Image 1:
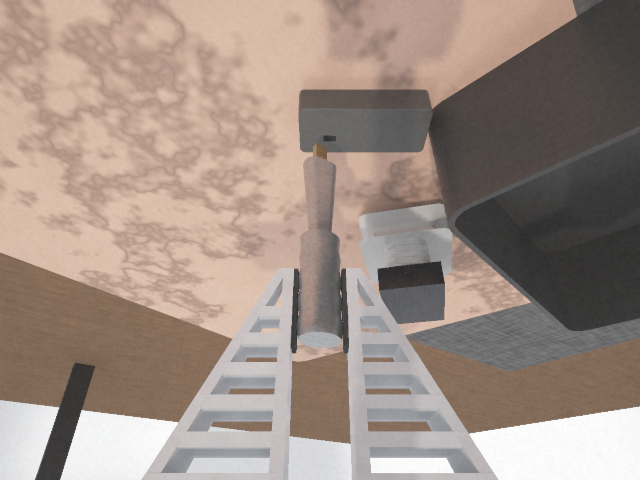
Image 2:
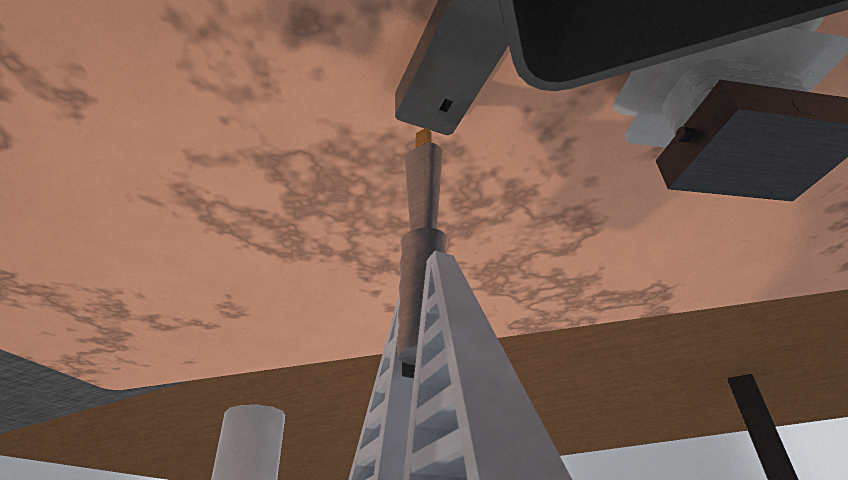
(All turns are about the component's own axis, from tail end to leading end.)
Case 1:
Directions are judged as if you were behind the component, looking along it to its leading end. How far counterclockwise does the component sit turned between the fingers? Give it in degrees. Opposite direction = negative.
-31
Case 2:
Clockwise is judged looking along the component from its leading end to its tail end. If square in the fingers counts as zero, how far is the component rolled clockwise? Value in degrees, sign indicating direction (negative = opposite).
-31
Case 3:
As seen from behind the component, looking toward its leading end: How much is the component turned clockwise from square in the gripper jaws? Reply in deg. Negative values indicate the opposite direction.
31
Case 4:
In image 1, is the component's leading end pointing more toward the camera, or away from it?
Away
